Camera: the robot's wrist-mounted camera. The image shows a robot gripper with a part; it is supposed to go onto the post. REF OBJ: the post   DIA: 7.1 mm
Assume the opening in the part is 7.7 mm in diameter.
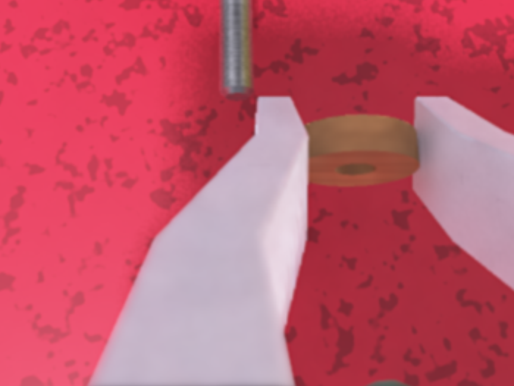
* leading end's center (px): (353, 135)
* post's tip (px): (236, 96)
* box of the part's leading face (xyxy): [290, 114, 416, 153]
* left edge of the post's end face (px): (225, 97)
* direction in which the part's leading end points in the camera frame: [0.00, -0.91, 0.41]
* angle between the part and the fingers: 58.1°
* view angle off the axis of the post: 69.4°
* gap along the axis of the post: 12.4 mm
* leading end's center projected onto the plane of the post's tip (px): (348, 73)
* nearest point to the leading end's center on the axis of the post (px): (237, 154)
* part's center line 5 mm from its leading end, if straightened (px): (354, 160)
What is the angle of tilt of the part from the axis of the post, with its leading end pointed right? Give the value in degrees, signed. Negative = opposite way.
0.0
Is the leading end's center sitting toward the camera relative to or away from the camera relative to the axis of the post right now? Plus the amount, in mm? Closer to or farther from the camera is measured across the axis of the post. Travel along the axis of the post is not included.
toward, 10.4 mm
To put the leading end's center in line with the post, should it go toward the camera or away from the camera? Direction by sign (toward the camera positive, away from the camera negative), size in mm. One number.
-10.4
